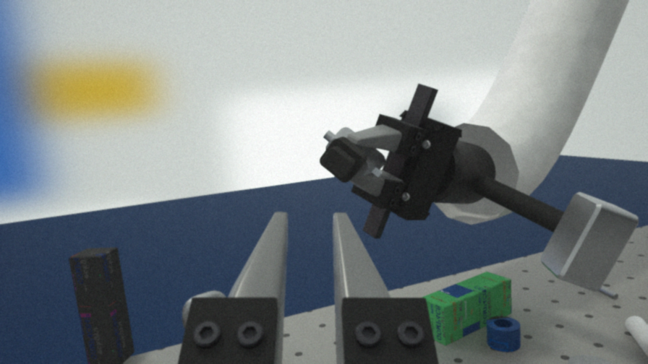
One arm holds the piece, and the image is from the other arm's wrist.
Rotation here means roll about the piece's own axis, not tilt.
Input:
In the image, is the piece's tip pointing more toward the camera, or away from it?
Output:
Toward

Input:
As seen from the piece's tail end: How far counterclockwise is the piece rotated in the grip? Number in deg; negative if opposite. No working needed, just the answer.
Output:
+18

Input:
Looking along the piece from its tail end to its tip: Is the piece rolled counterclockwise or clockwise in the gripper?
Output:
Counterclockwise
